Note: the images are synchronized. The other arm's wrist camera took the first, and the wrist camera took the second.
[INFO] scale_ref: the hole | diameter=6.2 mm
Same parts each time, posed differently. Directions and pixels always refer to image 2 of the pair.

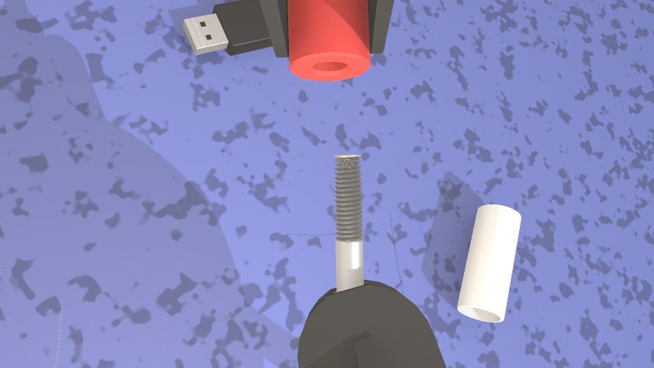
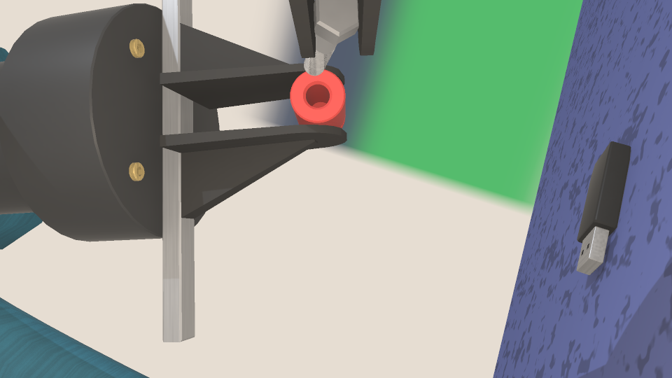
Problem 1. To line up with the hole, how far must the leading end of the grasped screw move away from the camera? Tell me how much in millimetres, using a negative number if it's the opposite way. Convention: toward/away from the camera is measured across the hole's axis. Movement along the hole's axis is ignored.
-2.5

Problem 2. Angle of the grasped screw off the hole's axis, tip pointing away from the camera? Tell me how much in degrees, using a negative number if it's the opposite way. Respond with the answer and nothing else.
3

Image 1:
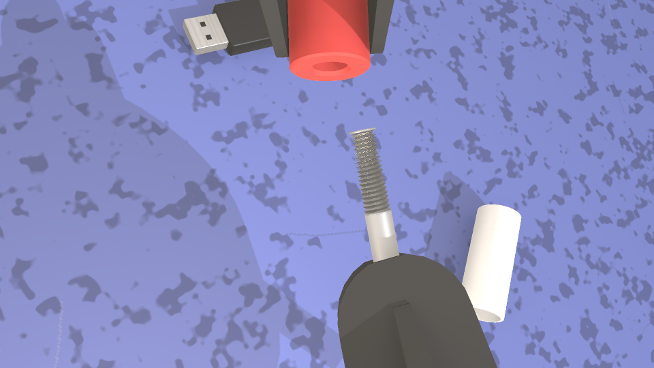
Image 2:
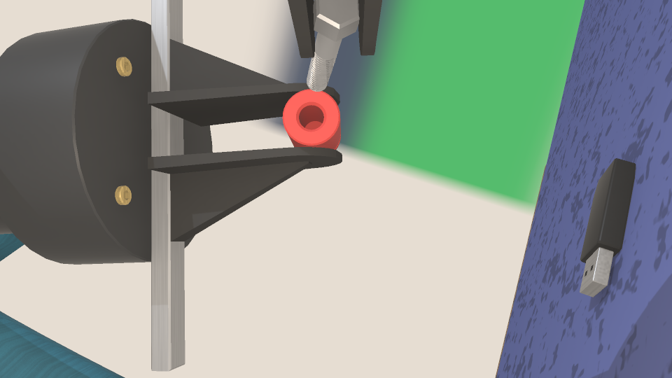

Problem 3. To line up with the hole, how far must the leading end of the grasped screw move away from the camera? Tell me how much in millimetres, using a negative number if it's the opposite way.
-4.9

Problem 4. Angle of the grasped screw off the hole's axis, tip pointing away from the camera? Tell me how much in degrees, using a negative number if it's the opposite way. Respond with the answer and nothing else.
-7
